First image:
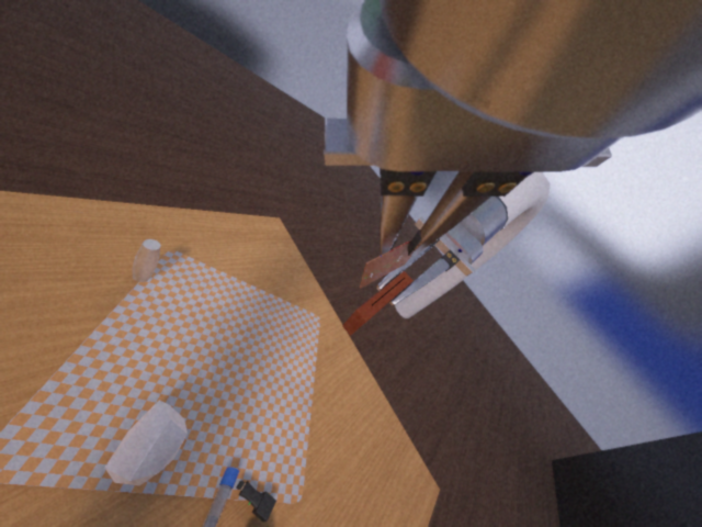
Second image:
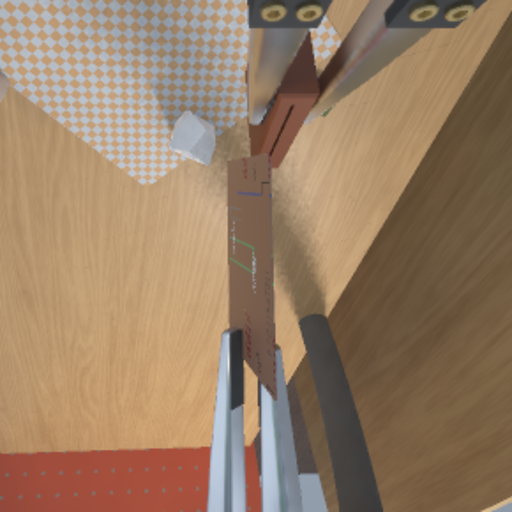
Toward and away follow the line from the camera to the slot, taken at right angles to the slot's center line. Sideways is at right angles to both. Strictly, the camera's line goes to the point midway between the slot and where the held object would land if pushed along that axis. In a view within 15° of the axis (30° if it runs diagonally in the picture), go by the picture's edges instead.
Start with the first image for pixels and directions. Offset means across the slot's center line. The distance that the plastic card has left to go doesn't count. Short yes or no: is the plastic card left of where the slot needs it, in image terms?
Yes
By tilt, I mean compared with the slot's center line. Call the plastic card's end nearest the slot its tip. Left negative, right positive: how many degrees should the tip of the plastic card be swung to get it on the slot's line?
-2°
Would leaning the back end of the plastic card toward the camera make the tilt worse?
Yes
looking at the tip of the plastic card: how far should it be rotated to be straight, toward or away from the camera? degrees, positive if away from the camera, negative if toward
-19°
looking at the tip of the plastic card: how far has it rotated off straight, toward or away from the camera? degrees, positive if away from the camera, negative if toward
+19°
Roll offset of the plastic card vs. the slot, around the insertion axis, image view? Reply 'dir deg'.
cw 12
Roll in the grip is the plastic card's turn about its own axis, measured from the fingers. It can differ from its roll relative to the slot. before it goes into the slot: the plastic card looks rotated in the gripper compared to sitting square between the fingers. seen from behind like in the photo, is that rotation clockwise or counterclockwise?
counterclockwise
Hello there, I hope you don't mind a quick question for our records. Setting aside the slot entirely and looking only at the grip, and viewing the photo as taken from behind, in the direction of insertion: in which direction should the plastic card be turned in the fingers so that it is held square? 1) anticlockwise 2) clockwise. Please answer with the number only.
2
